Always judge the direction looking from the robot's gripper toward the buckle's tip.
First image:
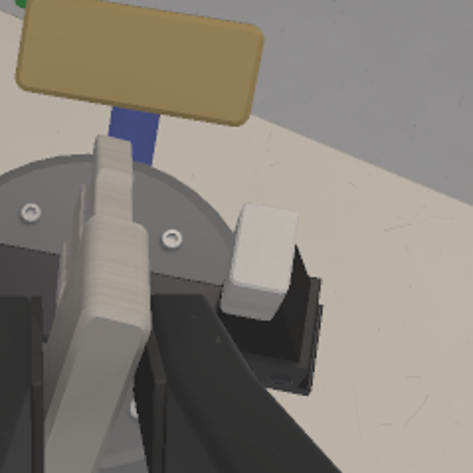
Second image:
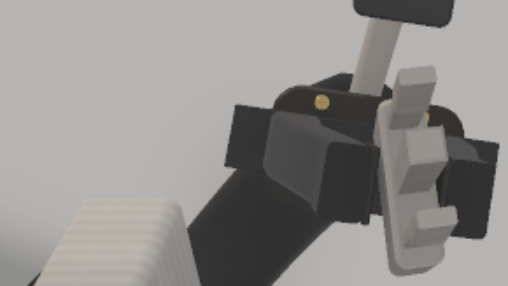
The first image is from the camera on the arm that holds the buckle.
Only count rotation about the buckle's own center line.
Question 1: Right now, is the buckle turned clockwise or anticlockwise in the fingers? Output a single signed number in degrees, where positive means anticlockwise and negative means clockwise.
-14
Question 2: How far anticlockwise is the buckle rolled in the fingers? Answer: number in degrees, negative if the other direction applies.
-14
